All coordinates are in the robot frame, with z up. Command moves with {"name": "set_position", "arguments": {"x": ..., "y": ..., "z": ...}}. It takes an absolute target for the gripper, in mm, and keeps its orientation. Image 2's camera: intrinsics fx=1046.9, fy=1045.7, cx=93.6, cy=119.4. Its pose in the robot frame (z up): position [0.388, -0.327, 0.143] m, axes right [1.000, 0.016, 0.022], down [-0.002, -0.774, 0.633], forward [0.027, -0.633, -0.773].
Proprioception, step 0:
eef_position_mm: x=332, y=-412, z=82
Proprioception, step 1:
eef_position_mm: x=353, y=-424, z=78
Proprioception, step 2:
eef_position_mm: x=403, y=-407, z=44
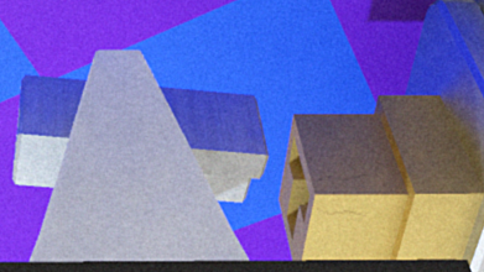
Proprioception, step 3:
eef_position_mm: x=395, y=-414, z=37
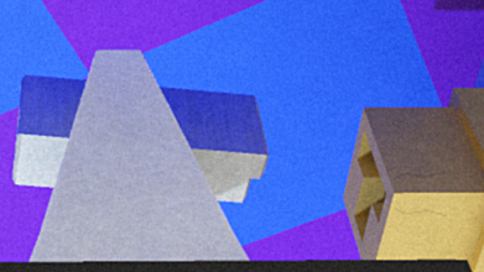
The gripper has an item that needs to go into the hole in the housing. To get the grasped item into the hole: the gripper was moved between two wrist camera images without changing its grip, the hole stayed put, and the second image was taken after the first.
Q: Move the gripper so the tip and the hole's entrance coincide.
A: {"name": "set_position", "arguments": {"x": 414, "y": -428, "z": 29}}
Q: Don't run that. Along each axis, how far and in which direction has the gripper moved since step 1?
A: x=42, y=10, z=-41
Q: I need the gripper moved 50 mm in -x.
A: {"name": "set_position", "arguments": {"x": 345, "y": -414, "z": 37}}
